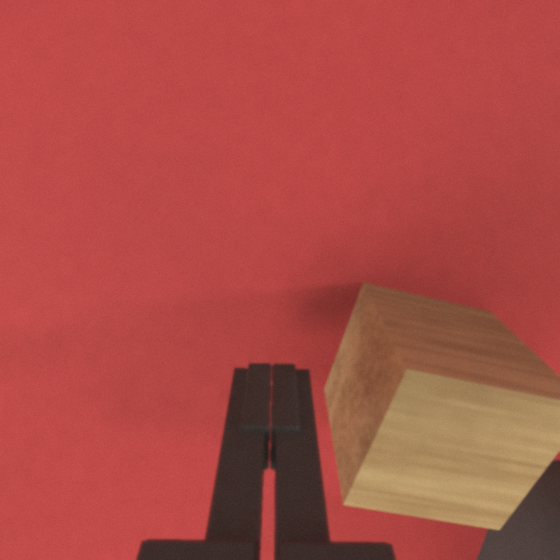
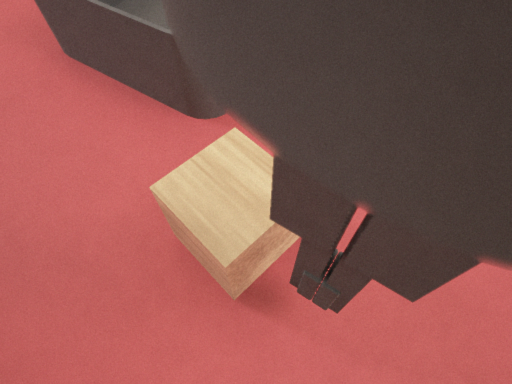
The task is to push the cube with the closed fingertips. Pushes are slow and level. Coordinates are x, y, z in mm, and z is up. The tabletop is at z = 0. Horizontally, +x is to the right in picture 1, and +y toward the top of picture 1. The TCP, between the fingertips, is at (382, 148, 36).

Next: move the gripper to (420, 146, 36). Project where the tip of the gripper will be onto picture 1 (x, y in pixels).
(388, 386)

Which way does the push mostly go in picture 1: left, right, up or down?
right

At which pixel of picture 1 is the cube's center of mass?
(425, 395)

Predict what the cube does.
It slides, and turns clockwise by about 5° (seen from above).
